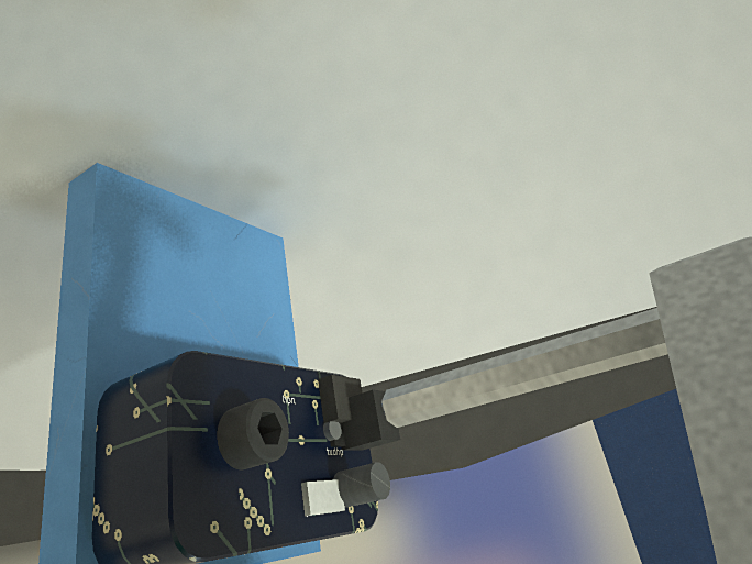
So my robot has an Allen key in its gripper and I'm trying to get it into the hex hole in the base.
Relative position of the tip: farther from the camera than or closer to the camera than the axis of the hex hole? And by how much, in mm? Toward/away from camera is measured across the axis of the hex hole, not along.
Closer, 5.8 mm

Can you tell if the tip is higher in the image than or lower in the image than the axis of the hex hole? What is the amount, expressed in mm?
Lower, 2.1 mm

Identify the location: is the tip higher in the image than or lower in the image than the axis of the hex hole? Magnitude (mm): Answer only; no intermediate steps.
Lower, 2.1 mm

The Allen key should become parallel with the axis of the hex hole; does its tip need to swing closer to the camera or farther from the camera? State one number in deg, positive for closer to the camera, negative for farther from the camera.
-2.9

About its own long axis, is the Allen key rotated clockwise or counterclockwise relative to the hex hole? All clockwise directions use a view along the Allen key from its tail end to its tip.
Clockwise

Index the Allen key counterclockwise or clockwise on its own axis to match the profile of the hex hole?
Counterclockwise

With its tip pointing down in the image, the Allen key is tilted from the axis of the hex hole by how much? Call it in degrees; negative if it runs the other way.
-0.6
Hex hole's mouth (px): [270, 428]
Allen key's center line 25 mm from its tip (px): [601, 348]
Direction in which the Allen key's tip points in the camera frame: [-0.83, 0.38, 0.41]
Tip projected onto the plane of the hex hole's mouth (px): [246, 452]
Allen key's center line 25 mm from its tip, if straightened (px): [597, 346]
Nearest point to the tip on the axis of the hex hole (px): [406, 384]
